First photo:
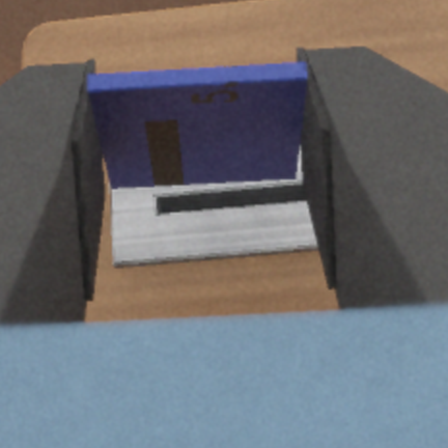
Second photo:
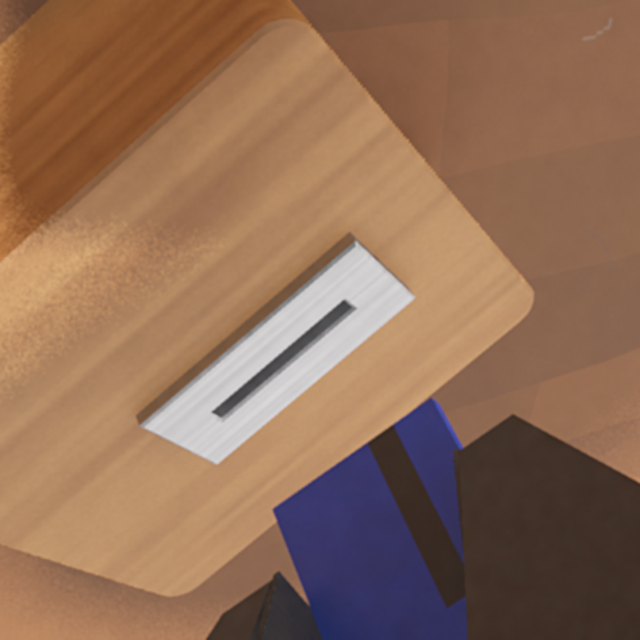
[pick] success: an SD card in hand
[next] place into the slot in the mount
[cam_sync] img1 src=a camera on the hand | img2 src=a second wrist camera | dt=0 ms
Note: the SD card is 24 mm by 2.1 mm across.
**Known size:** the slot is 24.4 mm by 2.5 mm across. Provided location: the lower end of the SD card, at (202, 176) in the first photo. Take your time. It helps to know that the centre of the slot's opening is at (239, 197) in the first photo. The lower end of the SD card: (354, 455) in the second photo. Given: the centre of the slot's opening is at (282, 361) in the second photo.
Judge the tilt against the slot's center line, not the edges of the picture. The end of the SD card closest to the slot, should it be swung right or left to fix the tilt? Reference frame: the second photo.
It should be swung left.
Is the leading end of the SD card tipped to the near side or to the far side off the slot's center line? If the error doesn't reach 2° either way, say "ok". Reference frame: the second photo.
Near side
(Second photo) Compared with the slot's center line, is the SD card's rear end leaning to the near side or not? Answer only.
No
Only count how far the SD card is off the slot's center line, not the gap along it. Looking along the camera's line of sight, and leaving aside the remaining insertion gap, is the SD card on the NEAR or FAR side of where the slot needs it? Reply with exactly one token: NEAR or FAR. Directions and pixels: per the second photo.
NEAR
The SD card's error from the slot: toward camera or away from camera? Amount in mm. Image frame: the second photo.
Toward camera, 3.8 mm.
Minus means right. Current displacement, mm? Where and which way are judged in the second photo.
-2.3 mm
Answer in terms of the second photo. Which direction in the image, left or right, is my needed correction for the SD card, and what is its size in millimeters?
Left, 2.3 mm
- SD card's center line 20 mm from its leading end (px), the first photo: (199, 118)
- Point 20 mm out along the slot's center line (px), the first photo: (228, 157)
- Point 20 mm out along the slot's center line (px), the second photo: (339, 469)
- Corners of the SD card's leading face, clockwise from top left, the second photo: (271, 508), (430, 396), (438, 402), (280, 512)
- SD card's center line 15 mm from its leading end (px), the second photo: (404, 562)
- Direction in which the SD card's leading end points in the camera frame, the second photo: [-0.40, -0.71, 0.57]
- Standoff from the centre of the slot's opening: 21.9 mm
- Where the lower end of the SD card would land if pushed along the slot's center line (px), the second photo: (288, 337)
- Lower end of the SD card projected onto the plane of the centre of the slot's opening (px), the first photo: (217, 219)
